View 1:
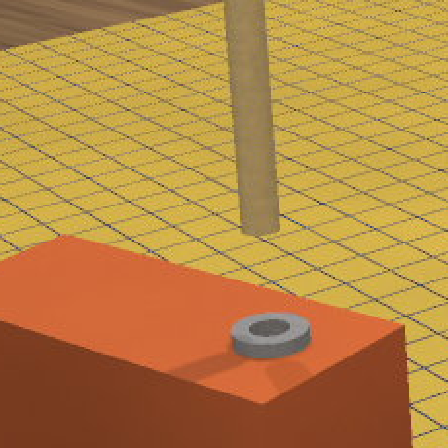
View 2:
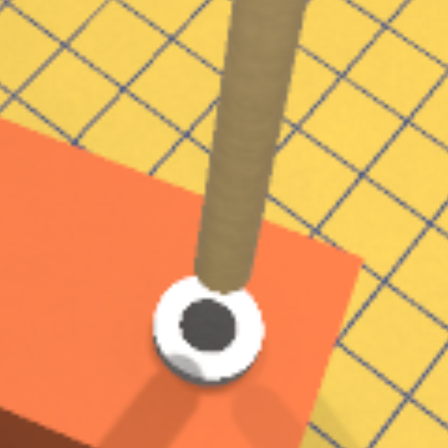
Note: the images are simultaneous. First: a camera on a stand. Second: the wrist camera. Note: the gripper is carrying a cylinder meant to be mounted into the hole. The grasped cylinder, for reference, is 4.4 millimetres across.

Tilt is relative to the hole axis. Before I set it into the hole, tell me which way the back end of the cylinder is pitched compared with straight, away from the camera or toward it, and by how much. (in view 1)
Away from the camera by 5°
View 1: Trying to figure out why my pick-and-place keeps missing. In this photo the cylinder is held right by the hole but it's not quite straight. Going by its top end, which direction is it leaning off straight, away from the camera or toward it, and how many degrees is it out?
Away from the camera, 5°
